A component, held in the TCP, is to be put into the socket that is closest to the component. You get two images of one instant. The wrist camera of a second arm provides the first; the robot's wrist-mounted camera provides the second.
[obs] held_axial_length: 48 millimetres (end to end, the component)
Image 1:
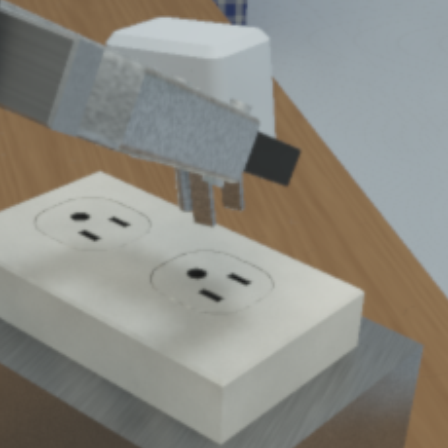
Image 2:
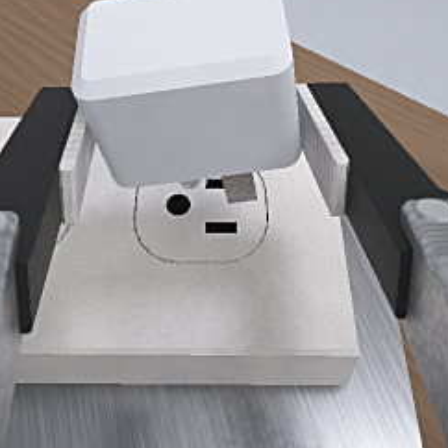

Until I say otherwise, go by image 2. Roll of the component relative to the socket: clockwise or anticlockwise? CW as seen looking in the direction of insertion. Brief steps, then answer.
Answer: Across its tip, its midline runs from x=180, y=181 to x=254, y=172
Matched to the socket, that would run from x=180, y=179 to x=254, y=174
So it's rolled about 3° anticlockwise
Answer: anticlockwise
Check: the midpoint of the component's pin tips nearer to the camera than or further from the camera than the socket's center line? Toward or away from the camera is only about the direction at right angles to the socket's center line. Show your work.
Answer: Image 2: tip at x=217, y=177, socket at x=201, y=204
Image 1: tip at x=204, y=213, socket at x=212, y=280
Let g be the gap along the axis, d the offset away from image 2's camera, and s the offset to the right in image 2
s ≈ 3.9 mm
In image 2 it looks 5.8 mm out along the axis: 0.5 g + 0.86 d - 0.02 s = 5.8
In image 1 it looks 18.1 mm out along the axis: 0.86 g + 0.4 d - 0.33 s = 18.1
Solving: g = 26.5 mm, d = -8.6 mm
Answer: nearer
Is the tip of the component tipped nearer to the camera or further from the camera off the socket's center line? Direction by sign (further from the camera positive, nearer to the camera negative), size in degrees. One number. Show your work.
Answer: Tip at x=217, y=177
30 mm back along its center line: x=194, y=91
If it were straight, that would be at x=218, y=89
The difference has a component of 0.4 px nearer to the camera
At about 4.1 px/mm, that's 0.4 / 4.1 = 0.1 mm
Its tail end leans asin(0.1 / 30) = 0° that way
Answer: 0
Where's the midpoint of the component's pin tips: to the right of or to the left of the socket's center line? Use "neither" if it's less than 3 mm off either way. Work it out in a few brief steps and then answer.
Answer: Tip at x=217, y=177, socket at x=201, y=204
Gap along the axis ≈ 26.6 mm
Pushed straight in, it lands at x=216, y=235
Its miss has a component of 15.3 px to the right
Scale that way ≈ 3.95 px/mm
Offset = 15.3 / 3.95 = 3.9 mm
Answer: right
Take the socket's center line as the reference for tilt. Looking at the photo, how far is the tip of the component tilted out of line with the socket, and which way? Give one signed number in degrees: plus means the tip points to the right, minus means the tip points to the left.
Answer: 9°
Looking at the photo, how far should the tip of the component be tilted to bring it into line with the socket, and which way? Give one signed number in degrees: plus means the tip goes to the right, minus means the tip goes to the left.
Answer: -9°
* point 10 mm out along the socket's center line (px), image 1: x=212, y=251
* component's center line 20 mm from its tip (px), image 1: x=197, y=141
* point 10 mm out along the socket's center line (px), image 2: x=200, y=183
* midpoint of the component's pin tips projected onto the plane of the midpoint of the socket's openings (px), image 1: x=202, y=296
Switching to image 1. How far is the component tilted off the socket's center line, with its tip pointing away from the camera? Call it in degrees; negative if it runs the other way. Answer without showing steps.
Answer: -5
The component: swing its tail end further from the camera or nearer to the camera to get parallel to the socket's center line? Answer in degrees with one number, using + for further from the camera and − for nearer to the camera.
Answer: -5
